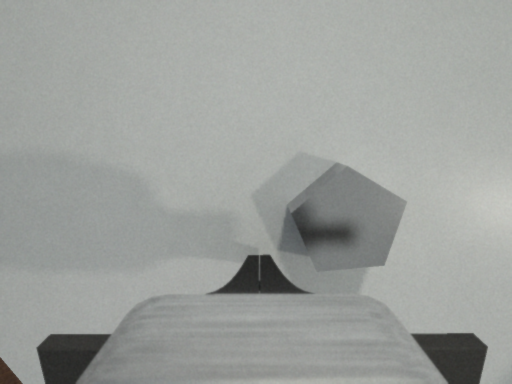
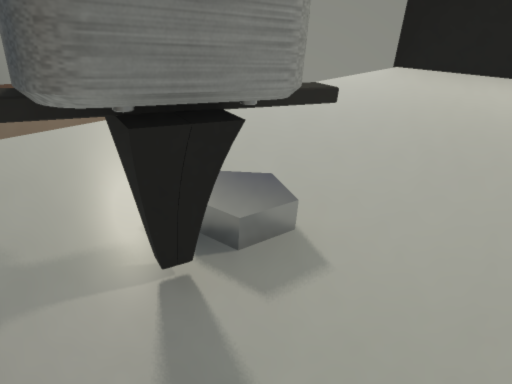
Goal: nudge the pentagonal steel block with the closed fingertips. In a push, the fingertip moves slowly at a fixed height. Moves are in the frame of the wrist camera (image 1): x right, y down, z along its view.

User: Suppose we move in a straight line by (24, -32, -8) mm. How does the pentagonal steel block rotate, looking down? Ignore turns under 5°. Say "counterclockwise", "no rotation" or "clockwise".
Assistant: clockwise

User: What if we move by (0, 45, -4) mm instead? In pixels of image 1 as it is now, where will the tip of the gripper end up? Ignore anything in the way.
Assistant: (259, 348)

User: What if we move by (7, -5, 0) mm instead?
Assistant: (273, 251)
